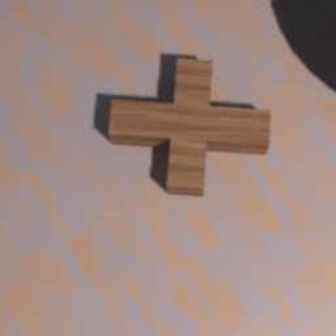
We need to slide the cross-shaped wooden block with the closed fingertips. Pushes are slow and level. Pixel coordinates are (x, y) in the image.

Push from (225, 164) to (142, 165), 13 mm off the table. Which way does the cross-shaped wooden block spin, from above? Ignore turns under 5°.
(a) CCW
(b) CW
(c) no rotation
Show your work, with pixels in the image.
In the image, it goes mostly left.
The center of mass is at (190, 127).
The push's line passes below the center of mass.
Pushing left, below the center of mass, turns it clockwise.
Answer: b
